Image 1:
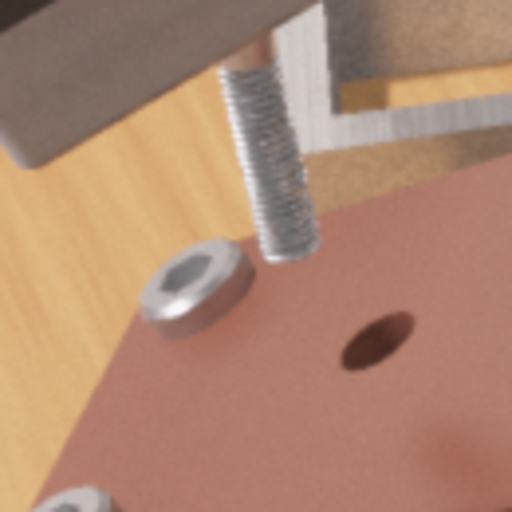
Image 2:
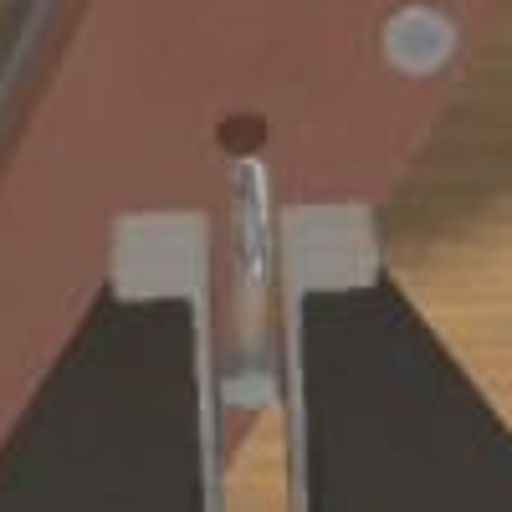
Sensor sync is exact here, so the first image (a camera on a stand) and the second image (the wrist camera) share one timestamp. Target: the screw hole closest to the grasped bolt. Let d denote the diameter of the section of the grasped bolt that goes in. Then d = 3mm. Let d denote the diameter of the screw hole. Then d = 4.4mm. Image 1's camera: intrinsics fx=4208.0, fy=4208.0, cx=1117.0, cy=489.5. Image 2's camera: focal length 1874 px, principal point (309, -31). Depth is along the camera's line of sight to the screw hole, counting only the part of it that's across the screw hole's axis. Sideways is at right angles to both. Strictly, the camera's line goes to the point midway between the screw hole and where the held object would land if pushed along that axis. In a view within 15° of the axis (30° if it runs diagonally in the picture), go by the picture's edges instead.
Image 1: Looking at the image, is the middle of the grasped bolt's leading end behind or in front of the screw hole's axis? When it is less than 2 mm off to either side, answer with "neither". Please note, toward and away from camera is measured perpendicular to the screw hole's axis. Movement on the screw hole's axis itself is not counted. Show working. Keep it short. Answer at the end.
Image 1: tip at (292, 248), screw hole at (377, 341)
Image 2: tip at (249, 168), screw hole at (242, 133)
Let g be the gap along the axis, d the offset away from image 1's camera, and s the offset to the right in image 1
s ≈ -0.7 mm
In image 1 it looks 6.1 mm out along the axis: 0.9 g + 0.44 d = 6.1
In image 2 it looks 0.4 mm across the axis (right is positive): 0.98 d + 0.18 s = 0.4
Solving: g = 6.5 mm, d = 0.5 mm
Answer: neither

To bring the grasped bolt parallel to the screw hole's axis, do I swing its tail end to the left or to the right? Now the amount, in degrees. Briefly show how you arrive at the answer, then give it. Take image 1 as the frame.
Tip at (292, 248)
10 mm back along its center line: (250, 68)
If it were straight, that would be at (177, 92)
The difference has a component of 72.8 px to the right
At about 21.15 px/mm, that's 72.8 / 21.15 = 3.4 mm
Its tail end leans asin(3.4 / 10) = 20° that way, so its tip points to the left
Answer: Left, 20°
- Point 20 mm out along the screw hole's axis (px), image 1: (150, 30)
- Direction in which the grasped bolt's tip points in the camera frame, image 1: [0.09, 0.83, 0.56]
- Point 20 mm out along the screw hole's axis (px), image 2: (249, 278)
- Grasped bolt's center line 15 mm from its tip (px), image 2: (249, 333)
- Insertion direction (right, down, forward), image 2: [-0.06, -0.46, 0.89]
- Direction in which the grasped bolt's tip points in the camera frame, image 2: [-0.02, -0.75, 0.67]
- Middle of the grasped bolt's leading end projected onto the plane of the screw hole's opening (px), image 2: (247, 125)
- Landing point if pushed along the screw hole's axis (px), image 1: (363, 345)

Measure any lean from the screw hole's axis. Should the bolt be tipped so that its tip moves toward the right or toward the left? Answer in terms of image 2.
Its tip should move toward the left.
